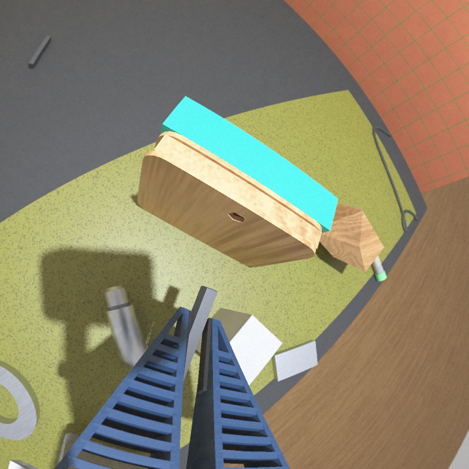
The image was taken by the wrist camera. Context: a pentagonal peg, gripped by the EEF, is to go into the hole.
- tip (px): [210, 288]
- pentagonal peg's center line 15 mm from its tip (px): [197, 321]
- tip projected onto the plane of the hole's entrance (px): [243, 213]
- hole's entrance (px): [236, 217]
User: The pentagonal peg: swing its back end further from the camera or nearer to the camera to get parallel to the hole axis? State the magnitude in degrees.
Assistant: 3.8° nearer
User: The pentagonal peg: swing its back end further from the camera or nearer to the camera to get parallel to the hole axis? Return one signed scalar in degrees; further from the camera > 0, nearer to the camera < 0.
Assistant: -3.8
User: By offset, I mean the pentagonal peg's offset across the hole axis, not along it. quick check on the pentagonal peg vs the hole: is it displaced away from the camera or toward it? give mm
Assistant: toward the camera, 7.8 mm
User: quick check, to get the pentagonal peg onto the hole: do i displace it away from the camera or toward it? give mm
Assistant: away from the camera, 7.8 mm
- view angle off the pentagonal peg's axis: 87.1°
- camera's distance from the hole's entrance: 12.9 cm
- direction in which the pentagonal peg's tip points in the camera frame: [0.34, -0.90, 0.28]
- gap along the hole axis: 38.4 mm
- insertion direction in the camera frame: [0.38, -0.86, 0.34]
